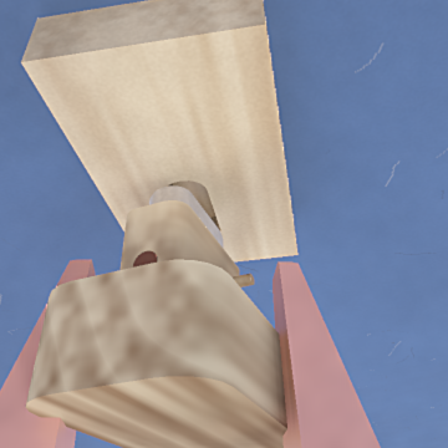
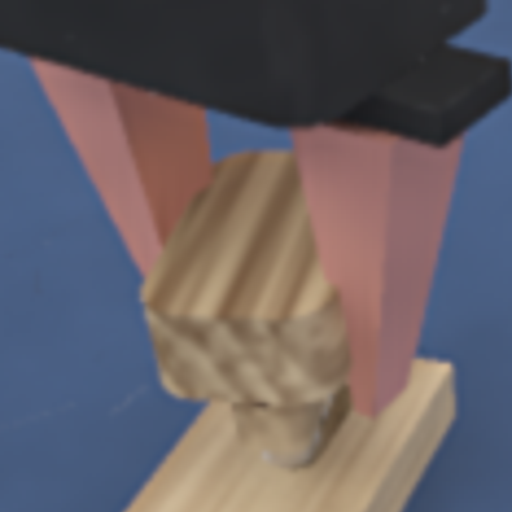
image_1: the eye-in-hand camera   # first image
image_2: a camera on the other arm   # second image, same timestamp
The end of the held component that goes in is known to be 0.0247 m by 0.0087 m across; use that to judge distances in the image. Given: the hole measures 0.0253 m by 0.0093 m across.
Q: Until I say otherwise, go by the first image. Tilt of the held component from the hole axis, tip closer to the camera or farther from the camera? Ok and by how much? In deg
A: 0°
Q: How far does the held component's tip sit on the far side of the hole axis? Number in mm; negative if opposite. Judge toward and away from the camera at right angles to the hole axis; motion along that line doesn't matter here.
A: -5.3
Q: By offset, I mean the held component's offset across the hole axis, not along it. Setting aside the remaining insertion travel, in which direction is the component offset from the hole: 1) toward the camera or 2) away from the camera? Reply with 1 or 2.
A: 1
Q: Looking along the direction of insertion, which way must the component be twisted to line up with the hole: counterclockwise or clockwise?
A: clockwise
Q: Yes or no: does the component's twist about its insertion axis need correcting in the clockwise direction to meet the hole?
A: Yes
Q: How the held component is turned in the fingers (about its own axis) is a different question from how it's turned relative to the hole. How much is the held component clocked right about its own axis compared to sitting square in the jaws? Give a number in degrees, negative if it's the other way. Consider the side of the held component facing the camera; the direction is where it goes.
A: -25
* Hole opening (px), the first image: (194, 214)
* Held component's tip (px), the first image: (188, 217)
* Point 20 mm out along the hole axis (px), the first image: (192, 297)
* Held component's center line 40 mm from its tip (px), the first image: (182, 424)
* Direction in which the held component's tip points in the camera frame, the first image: [-0.03, -0.76, 0.65]
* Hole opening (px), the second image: (315, 424)
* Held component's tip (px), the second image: (299, 424)
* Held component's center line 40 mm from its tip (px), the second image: (268, 230)
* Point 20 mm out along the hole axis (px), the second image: (301, 335)
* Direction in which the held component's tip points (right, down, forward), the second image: [0.05, 0.77, 0.63]
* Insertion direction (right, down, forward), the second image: [0.06, 0.77, 0.63]
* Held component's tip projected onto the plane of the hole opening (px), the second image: (303, 443)
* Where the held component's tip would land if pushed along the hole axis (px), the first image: (189, 200)
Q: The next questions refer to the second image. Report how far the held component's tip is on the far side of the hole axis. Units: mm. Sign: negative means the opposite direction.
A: -4.7
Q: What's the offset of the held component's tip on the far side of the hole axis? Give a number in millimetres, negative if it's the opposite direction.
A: -4.7
